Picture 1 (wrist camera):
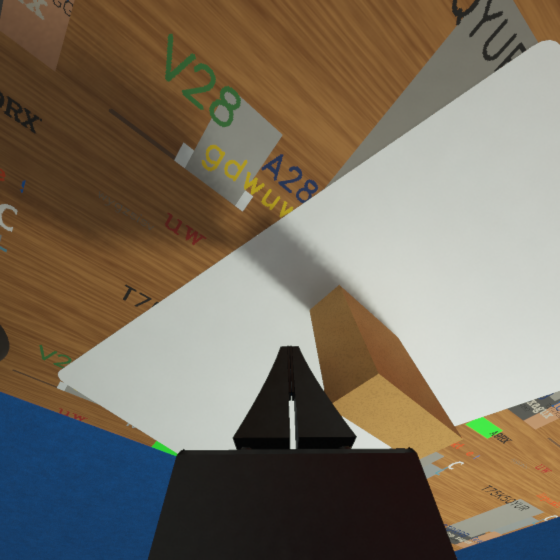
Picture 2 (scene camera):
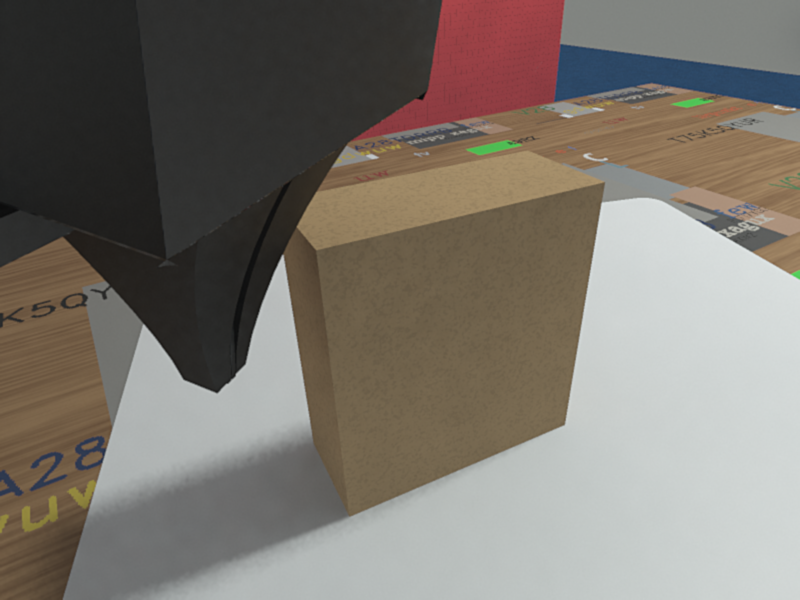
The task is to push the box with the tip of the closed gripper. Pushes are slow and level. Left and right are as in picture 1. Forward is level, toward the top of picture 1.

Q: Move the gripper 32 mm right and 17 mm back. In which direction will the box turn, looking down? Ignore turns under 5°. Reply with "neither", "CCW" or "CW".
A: neither

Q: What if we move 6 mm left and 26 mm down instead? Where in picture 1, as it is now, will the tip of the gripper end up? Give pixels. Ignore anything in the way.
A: [279, 321]

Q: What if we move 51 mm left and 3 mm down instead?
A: [201, 346]
